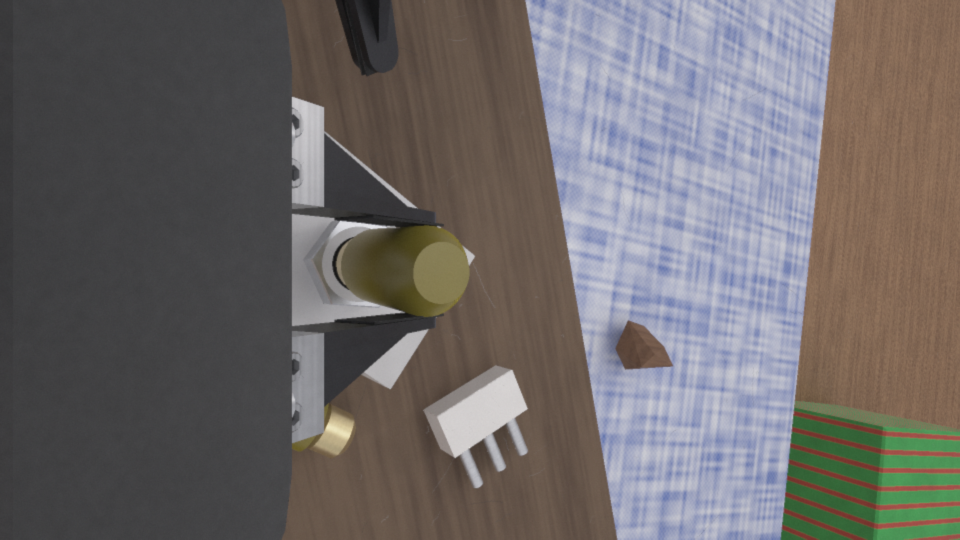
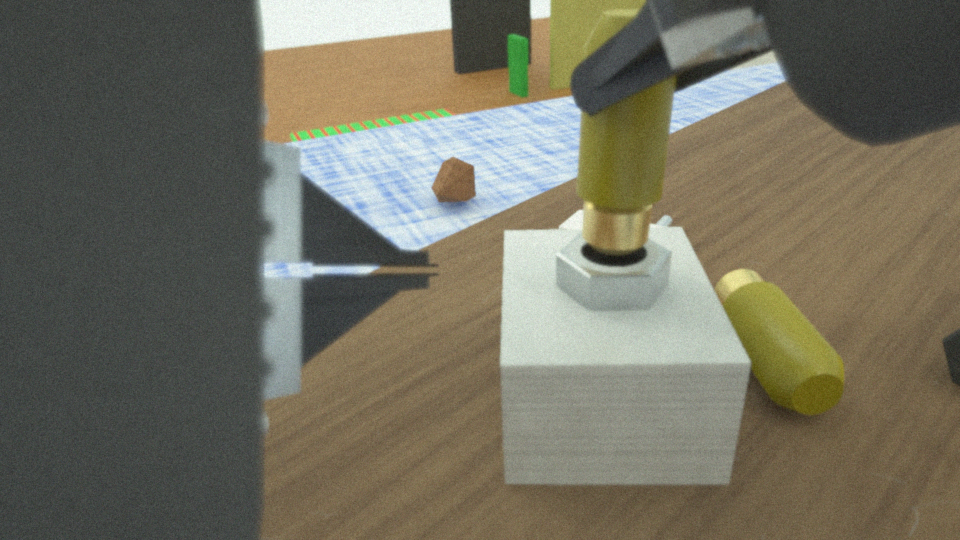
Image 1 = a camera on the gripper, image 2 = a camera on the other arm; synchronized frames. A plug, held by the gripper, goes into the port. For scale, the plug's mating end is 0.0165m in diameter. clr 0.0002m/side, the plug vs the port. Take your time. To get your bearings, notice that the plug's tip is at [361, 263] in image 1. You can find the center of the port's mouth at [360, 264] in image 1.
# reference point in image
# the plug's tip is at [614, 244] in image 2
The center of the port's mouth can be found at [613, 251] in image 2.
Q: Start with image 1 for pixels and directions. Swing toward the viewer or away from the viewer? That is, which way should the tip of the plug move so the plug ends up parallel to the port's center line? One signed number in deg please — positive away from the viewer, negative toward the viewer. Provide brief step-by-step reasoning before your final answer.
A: If it were straight, the plug would be seen about 18° from end-on
It's seen about 18° from end-on
Its rear end leans 18 - 18 = 0°
Answer: 0
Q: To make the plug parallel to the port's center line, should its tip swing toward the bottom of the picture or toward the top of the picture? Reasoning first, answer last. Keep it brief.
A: Tip at [361, 263]
50 mm back along its center line: [432, 271]
If it were straight, that would be at [431, 261]
The difference has a component of 10.0 px toward the bottom of the picture
At about 4.52 px/mm, that's 10.0 / 4.52 = 2.2 mm
Its rear end leans asin(2.2 / 50) = 3° that way, so its tip points toward the top of the picture
Answer: down
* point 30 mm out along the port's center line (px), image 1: [396, 263]
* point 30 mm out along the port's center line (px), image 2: [620, 136]
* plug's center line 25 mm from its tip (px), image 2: [622, 148]
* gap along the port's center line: 2.0 mm
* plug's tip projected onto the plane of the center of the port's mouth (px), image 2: [613, 251]
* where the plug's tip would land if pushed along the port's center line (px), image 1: [359, 263]
